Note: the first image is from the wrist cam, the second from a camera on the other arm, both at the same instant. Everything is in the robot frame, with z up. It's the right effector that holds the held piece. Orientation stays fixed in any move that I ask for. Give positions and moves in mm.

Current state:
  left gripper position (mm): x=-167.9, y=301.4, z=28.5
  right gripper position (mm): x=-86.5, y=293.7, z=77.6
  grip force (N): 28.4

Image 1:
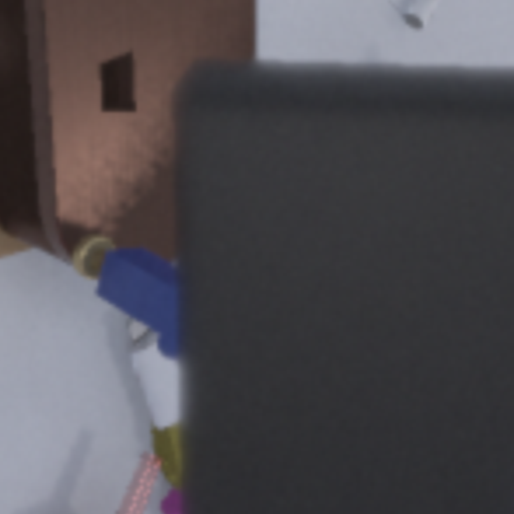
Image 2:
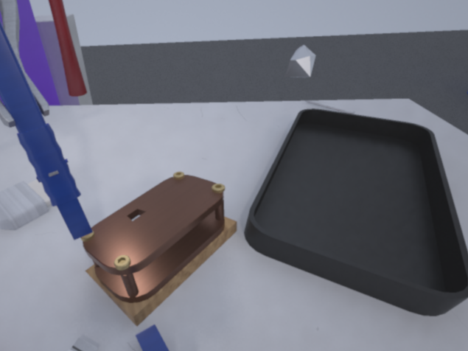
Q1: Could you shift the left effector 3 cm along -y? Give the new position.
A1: x=-167.9, y=271.4, z=28.5
